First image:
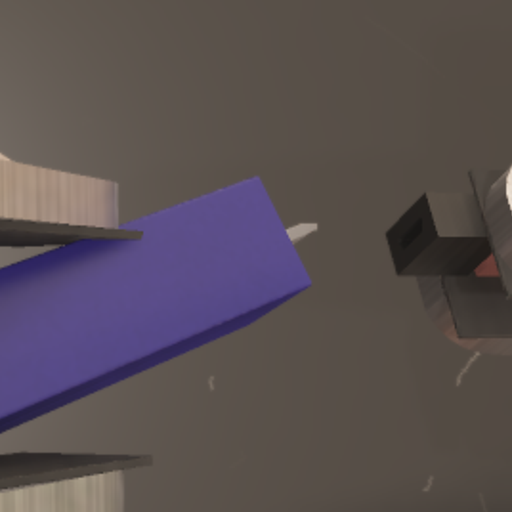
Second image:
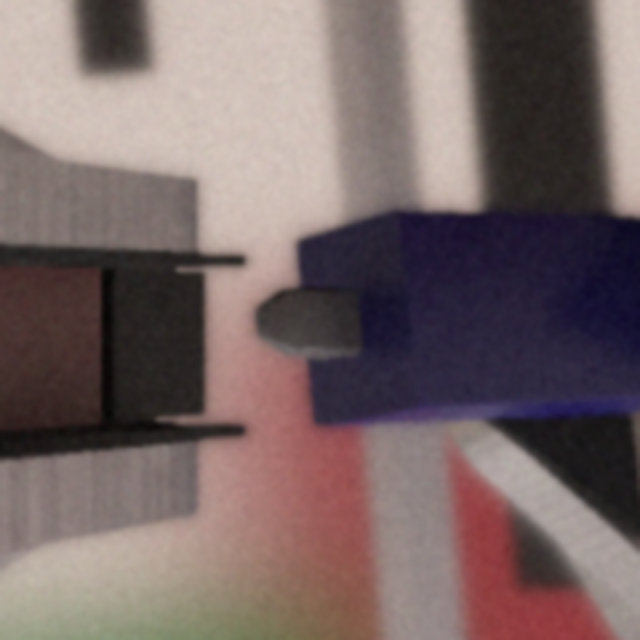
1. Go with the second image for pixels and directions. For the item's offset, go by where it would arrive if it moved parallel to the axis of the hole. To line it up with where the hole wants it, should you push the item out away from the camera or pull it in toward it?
Pull in

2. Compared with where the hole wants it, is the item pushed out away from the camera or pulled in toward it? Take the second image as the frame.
Pushed out

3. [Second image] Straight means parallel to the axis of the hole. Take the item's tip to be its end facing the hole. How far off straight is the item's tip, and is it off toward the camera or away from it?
20.6°, away from the camera

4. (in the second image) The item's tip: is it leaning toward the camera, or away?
away

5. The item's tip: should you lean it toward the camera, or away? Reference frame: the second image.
toward

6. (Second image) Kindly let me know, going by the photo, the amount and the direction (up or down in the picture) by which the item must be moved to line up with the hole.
Down, 1.3 mm
